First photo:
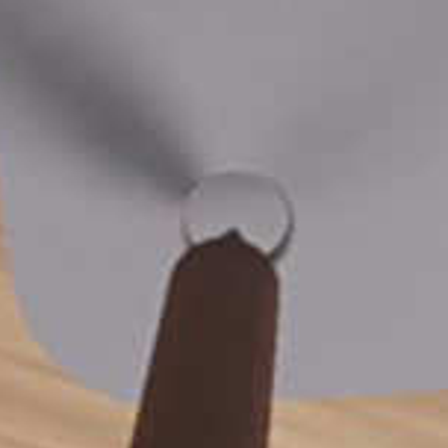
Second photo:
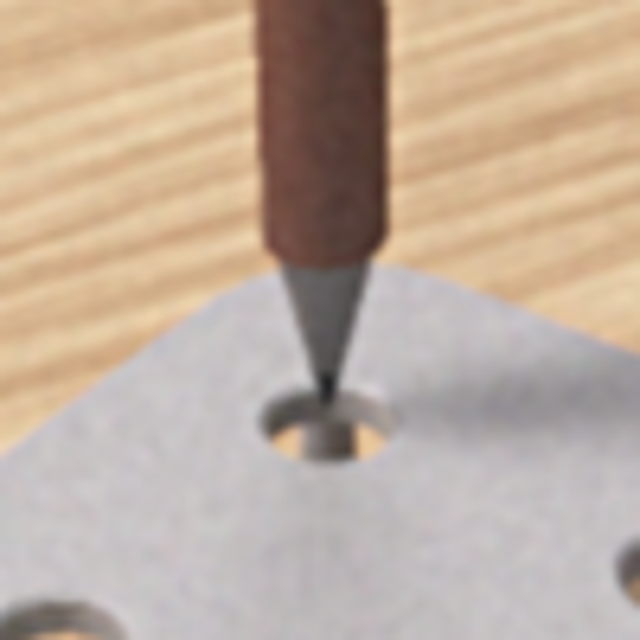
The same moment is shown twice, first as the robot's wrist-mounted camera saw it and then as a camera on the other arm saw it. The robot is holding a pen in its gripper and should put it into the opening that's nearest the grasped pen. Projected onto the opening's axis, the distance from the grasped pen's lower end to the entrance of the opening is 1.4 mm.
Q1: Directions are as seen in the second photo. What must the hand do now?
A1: It's lined up and straight, so slide it straight in.

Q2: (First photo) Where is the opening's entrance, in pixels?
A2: (234, 225)

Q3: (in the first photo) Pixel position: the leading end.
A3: (233, 232)

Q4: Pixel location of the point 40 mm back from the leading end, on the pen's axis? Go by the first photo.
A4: (203, 421)

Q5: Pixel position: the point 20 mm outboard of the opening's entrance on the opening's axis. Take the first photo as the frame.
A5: (221, 306)

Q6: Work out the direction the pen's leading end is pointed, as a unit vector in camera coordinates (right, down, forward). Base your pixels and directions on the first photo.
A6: [0.11, -0.45, 0.89]

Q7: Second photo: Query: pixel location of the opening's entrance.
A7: (329, 420)

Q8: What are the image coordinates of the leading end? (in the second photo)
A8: (327, 403)

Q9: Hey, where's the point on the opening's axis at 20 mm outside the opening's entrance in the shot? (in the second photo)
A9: (325, 187)

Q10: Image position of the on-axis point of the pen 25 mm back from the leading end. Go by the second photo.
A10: (322, 106)

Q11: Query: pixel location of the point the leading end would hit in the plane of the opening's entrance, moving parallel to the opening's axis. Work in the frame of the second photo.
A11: (327, 419)

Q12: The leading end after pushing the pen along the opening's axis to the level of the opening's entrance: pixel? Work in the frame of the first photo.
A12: (234, 227)
